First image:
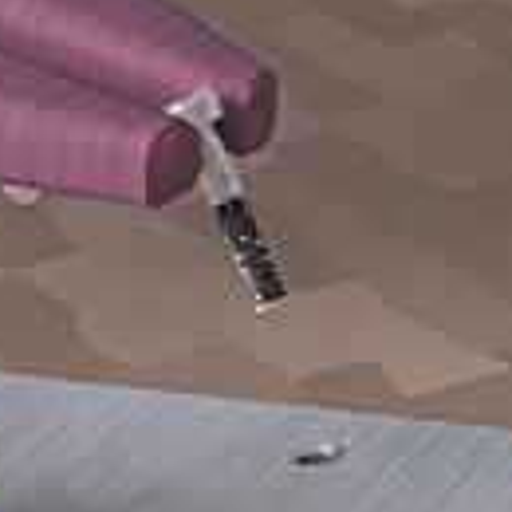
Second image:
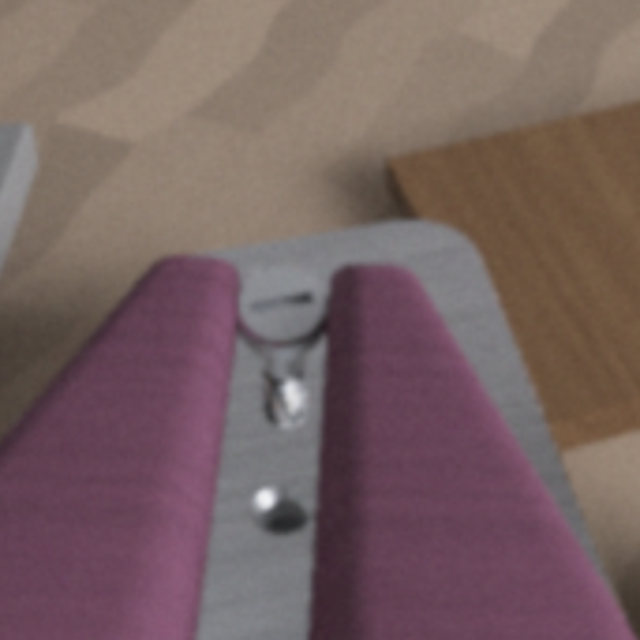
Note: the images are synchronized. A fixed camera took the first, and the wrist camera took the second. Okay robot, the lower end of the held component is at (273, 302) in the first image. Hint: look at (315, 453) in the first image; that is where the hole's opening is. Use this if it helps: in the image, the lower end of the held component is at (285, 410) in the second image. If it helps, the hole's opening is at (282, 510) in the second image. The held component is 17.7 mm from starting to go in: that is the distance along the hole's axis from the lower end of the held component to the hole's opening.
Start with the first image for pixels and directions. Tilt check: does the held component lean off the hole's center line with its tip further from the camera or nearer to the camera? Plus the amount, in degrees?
12 degrees nearer

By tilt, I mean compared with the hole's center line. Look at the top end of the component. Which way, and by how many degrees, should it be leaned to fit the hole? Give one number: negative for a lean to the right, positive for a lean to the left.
-21°

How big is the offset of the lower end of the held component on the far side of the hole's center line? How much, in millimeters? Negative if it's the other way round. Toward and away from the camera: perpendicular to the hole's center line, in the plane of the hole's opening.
1

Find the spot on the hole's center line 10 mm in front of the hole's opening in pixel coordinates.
(311, 369)

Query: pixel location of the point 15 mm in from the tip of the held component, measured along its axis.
(217, 178)

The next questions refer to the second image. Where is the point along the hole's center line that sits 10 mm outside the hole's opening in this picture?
(275, 441)

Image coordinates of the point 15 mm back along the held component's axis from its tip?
(283, 347)

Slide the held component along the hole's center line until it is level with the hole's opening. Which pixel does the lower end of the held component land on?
(297, 536)

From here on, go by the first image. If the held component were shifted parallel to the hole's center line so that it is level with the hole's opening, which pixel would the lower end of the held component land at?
(281, 453)

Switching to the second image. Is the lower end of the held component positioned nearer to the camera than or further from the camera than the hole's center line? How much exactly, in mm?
4 mm nearer
